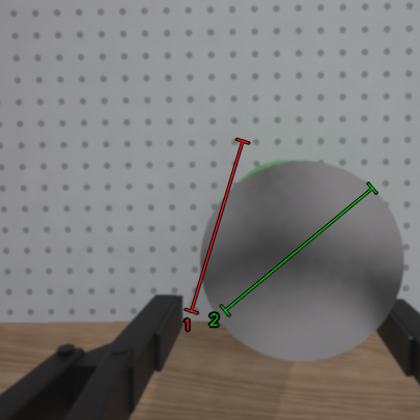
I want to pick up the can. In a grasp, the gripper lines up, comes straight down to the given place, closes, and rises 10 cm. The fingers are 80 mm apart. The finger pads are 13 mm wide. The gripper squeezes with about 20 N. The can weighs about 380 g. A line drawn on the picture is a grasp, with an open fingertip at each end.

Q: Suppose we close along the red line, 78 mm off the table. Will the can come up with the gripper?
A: No
